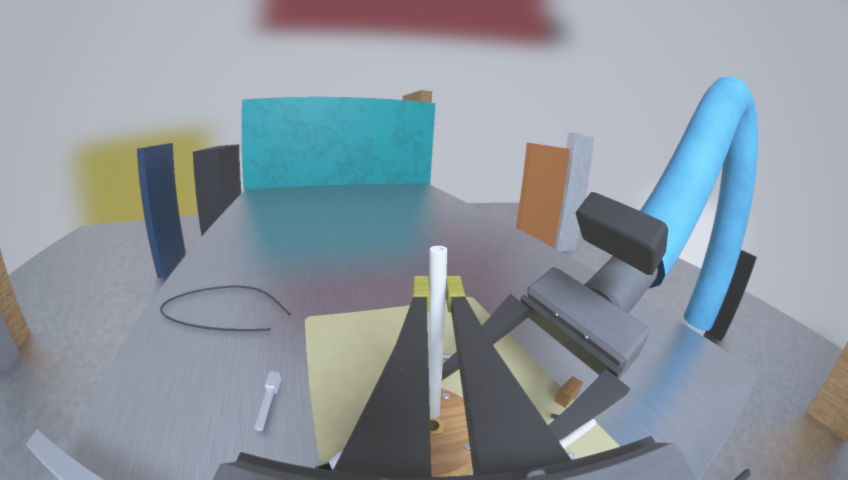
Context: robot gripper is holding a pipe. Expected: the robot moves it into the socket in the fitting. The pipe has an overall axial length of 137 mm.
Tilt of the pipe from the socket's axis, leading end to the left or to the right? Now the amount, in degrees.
4° right

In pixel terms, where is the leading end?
(433, 413)

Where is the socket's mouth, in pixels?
(432, 425)

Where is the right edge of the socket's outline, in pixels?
(439, 426)

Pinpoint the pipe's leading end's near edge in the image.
(432, 418)

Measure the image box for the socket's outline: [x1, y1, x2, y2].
[424, 419, 439, 431]

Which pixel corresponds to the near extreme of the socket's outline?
(431, 431)

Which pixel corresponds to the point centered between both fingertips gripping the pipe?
(437, 284)

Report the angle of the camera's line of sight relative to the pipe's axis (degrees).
38

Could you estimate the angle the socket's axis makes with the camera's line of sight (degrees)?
36

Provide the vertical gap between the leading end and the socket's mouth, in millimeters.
14.7

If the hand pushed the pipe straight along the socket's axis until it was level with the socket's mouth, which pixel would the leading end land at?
(432, 424)

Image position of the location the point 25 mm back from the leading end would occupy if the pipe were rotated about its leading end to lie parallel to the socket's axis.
(436, 393)

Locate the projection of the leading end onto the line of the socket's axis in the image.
(433, 414)
